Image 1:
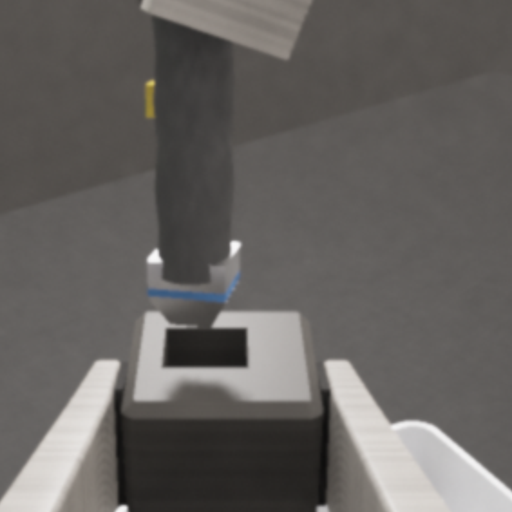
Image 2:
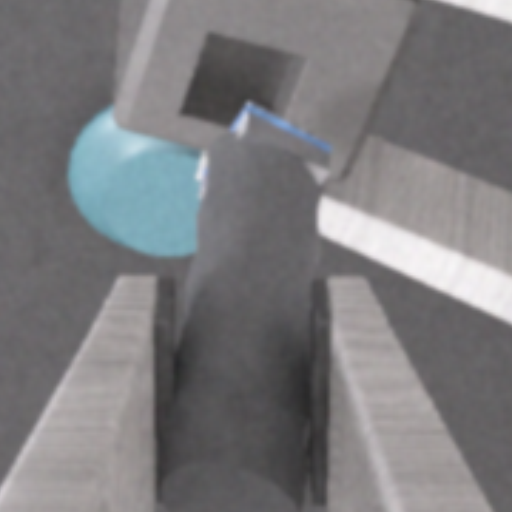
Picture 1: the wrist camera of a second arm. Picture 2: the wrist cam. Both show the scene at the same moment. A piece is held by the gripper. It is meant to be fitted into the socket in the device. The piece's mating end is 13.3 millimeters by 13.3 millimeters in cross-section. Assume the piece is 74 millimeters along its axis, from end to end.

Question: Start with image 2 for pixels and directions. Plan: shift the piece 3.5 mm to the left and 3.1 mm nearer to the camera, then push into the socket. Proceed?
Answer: No. Swing the piece's tail end 5° to the right and 2° further from the camera, pivoting on its tip. Twist it 12° anticlockwise, as seen from its tail end. Then make that move, and push it straight in.

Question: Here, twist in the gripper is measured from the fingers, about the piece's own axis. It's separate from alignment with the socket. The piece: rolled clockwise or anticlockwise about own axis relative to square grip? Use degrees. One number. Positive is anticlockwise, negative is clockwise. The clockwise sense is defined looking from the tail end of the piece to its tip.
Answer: -29
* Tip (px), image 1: (195,318)
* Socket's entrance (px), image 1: (205,347)
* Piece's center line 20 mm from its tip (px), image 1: (194,208)
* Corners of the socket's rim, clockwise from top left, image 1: (166,328), (246,328), (247,367), (162,367)
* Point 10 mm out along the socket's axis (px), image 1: (205,298)
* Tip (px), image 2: (268,135)
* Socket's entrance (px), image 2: (243,87)
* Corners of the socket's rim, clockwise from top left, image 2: (208,32), (308,58), (275,140), (179,115)
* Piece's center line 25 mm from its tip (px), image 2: (258,239)
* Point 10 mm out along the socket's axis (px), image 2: (244,127)
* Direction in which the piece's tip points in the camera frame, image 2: [0.07, -0.61, 0.79]
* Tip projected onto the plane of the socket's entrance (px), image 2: (267,104)
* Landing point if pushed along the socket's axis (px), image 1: (195,358)

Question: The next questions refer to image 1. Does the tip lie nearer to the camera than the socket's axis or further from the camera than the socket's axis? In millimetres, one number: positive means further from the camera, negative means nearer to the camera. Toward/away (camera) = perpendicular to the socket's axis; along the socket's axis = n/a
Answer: -4.3

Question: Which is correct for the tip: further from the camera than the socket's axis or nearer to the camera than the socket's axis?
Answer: Nearer
